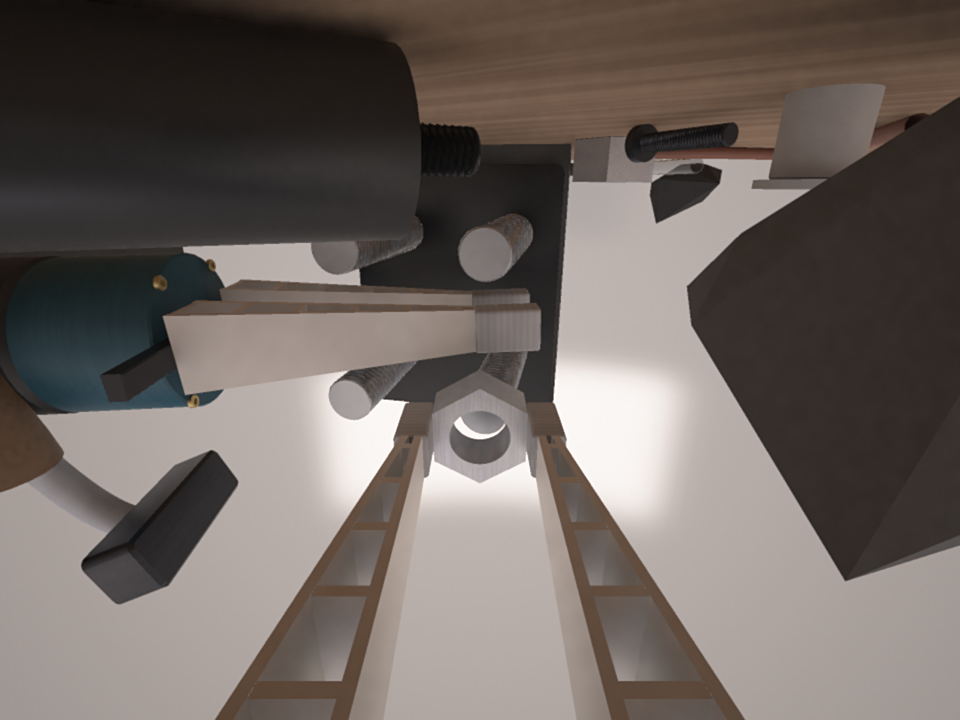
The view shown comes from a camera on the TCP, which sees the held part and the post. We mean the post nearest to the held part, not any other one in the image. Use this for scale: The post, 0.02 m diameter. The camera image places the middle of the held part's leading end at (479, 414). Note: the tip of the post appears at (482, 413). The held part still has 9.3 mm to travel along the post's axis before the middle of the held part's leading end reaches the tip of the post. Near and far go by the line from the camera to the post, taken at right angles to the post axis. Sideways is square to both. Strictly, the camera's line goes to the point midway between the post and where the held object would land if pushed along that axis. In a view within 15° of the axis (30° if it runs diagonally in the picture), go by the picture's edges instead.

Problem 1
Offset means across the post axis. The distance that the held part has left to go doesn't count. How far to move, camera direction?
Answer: 4.4 mm away from the camera.
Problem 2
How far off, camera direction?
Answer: 4.4 mm too close to the camera.
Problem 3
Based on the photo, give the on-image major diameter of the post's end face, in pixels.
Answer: 46
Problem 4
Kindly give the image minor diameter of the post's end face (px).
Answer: 40
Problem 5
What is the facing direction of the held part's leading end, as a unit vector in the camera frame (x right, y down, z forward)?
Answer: [0.00, -0.36, 0.93]
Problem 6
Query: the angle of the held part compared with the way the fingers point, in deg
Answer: 0.0
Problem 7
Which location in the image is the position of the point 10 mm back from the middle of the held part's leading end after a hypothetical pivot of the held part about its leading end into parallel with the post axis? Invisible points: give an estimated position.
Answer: (474, 427)
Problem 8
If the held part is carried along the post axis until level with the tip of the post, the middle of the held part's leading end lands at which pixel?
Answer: (484, 404)
